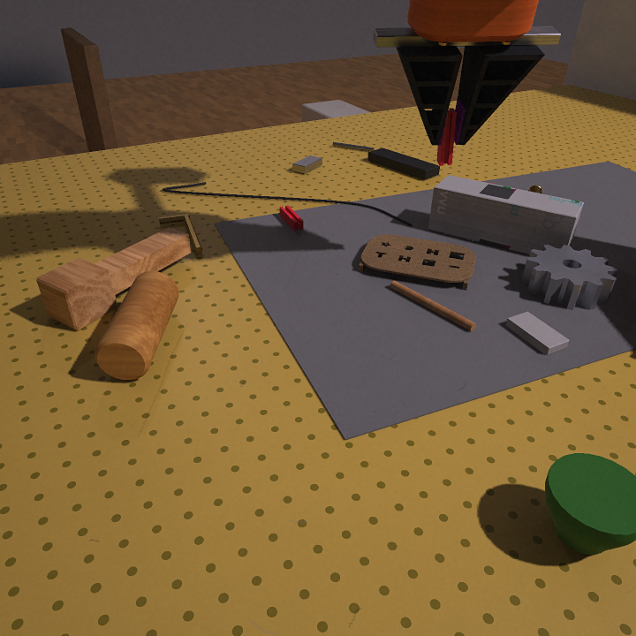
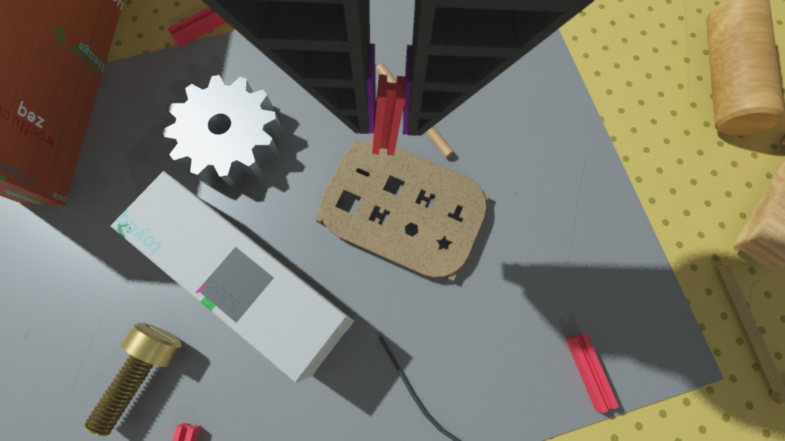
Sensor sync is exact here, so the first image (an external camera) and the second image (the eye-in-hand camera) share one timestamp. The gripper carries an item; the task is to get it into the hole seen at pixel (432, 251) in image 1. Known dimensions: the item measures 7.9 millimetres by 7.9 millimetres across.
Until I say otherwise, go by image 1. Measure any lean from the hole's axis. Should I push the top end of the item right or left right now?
Right
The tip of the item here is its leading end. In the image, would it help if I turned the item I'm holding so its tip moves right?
No
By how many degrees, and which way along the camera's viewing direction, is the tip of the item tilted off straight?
6° away from the camera
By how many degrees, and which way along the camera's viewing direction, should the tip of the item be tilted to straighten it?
6° toward the camera
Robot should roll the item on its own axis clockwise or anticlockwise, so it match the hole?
clockwise
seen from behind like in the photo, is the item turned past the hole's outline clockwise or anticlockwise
anticlockwise
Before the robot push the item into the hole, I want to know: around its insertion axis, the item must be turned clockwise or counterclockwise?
Clockwise
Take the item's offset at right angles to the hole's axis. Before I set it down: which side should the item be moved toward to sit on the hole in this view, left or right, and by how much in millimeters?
Right, 0.9 millimeters
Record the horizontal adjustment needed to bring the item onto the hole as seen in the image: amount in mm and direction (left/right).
0.9 mm right
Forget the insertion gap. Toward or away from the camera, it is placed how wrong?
Too much toward the camera
